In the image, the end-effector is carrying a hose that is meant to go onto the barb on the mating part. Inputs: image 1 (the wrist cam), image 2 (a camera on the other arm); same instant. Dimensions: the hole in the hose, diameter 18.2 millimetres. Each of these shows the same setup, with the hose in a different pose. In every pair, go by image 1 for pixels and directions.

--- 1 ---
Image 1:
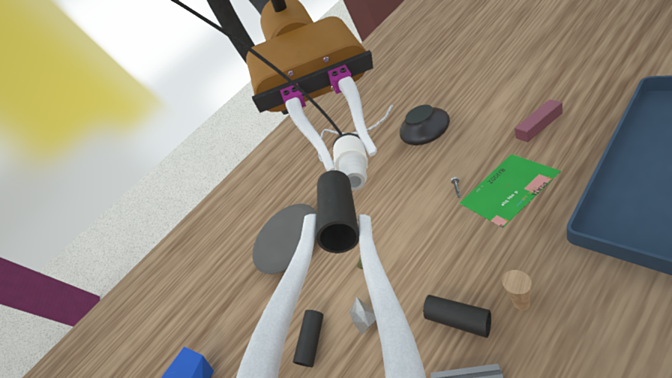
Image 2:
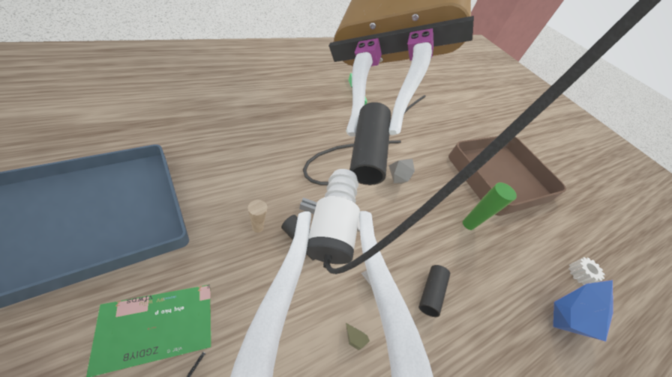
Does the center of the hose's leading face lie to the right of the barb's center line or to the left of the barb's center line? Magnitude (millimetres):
13.4 mm left
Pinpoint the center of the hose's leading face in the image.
[333, 184]
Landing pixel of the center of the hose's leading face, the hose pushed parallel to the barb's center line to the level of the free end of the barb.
[333, 183]
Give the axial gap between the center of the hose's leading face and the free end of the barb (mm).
0.6

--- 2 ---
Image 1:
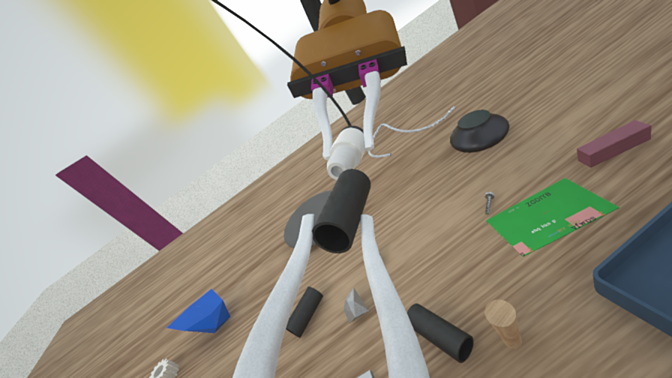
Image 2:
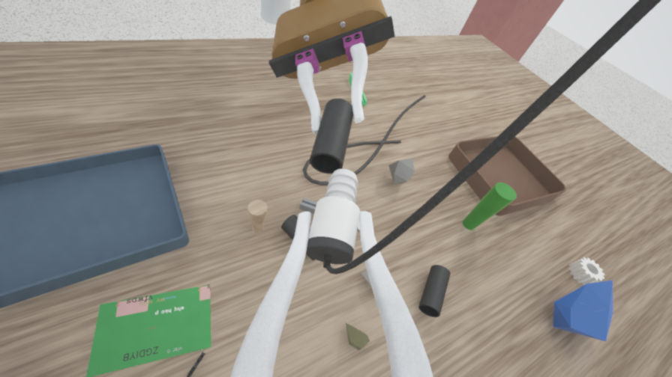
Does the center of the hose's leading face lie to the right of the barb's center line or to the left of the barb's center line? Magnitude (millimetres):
13.5 mm right
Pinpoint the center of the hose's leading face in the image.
[354, 183]
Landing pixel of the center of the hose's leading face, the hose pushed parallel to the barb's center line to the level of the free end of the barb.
[357, 174]
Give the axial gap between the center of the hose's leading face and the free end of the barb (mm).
10.4

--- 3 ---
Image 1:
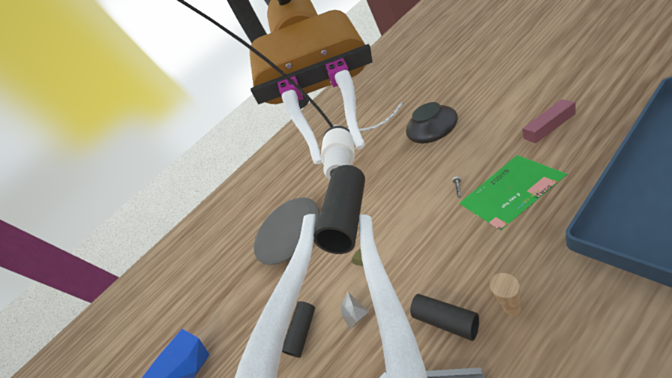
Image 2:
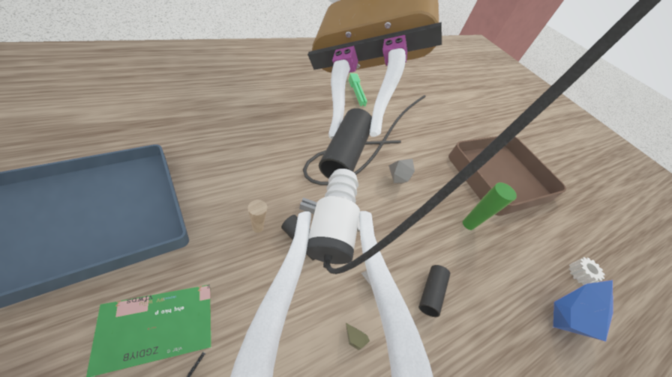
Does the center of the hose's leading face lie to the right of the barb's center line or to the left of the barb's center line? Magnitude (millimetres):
7.5 mm right
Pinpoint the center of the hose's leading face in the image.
[348, 178]
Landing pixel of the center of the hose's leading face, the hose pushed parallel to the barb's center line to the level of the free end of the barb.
[348, 174]
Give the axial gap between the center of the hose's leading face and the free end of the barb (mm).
4.6

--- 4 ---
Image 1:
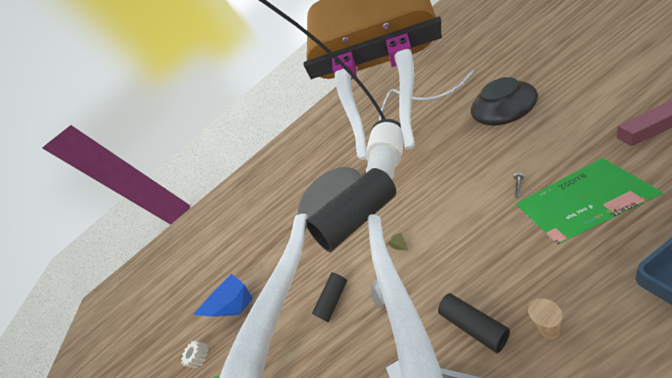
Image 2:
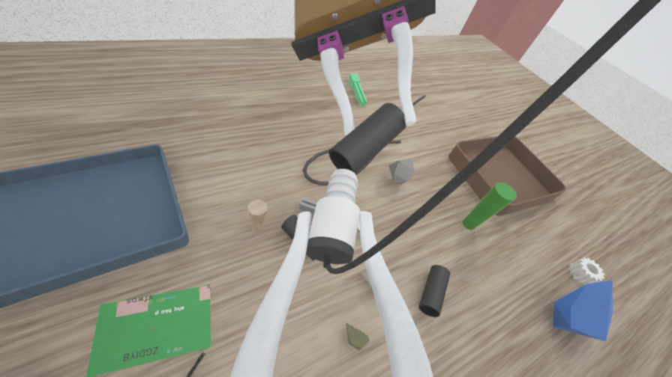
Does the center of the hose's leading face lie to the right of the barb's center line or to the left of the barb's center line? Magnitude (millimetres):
2.6 mm right
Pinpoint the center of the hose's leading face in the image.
[382, 183]
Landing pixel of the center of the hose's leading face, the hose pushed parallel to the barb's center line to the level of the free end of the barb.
[383, 174]
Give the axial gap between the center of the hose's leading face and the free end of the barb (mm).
7.4

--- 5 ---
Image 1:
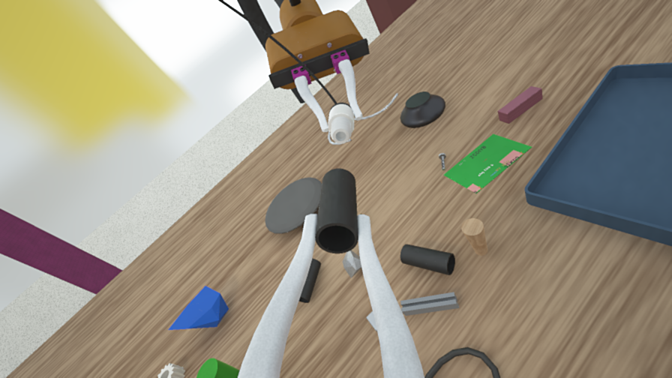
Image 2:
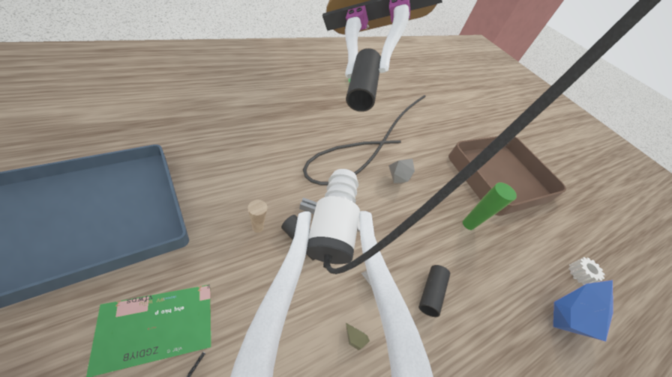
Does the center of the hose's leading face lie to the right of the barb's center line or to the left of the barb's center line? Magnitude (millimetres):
0.0 mm
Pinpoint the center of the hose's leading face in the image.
[338, 182]
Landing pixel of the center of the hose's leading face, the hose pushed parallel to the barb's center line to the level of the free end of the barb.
[340, 136]
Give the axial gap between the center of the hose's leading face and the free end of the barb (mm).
68.7

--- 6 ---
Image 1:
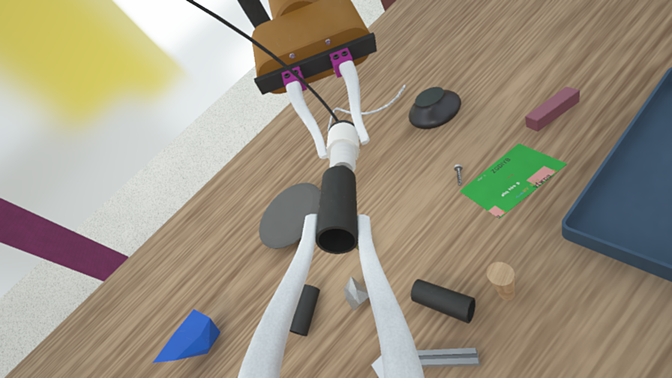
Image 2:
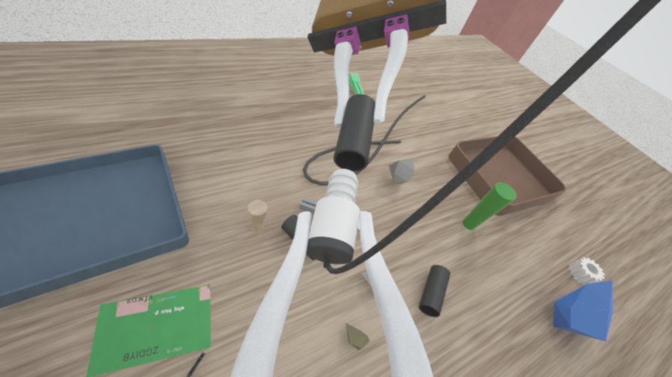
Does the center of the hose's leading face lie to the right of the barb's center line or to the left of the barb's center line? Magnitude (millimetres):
2.2 mm left
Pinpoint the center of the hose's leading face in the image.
[338, 179]
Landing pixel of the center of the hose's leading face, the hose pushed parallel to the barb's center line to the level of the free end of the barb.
[339, 169]
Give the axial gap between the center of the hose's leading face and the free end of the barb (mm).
10.6
